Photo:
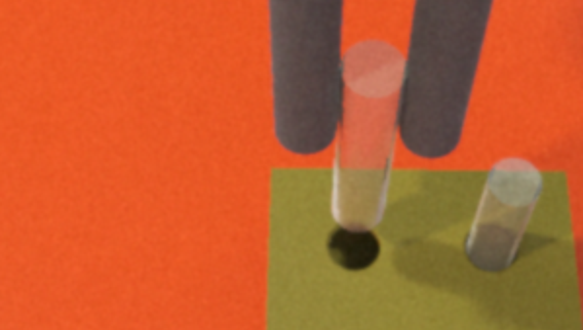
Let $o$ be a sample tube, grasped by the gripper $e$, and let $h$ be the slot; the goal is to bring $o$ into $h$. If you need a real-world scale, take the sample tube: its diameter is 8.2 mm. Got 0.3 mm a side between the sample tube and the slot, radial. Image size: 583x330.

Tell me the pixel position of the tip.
[357, 210]

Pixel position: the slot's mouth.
[354, 245]

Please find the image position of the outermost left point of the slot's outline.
[329, 242]

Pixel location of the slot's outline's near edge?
[352, 269]

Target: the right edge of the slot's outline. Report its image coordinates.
[380, 247]

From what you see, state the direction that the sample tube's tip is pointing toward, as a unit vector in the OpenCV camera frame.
[-0.08, 0.43, 0.90]

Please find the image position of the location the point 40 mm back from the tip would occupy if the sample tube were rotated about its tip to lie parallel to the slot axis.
[371, 72]

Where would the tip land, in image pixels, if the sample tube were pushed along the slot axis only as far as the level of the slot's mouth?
[354, 244]

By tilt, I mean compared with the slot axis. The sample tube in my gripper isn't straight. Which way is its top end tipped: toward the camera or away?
Toward the camera.

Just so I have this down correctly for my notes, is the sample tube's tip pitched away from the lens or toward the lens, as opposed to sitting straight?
Away

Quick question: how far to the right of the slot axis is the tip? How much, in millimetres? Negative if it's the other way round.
-0.1

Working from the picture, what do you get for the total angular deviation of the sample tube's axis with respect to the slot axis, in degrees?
2.2°
